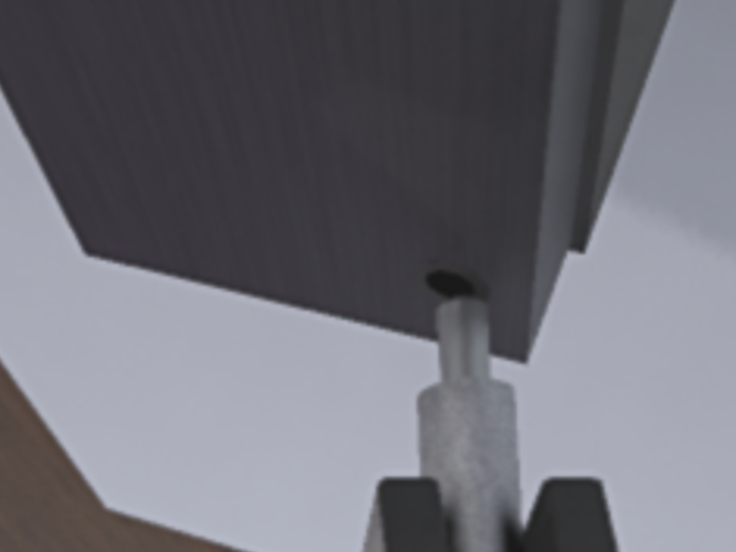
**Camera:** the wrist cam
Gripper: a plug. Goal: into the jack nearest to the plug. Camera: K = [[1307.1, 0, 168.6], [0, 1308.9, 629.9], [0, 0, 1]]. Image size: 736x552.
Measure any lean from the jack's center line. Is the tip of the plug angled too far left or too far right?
Too far left
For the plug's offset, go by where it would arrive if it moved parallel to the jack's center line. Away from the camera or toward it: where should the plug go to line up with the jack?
Toward it
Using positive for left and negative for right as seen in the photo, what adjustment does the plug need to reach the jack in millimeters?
+2 mm
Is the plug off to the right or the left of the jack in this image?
The right
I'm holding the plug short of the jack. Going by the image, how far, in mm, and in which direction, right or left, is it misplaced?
2 mm, right
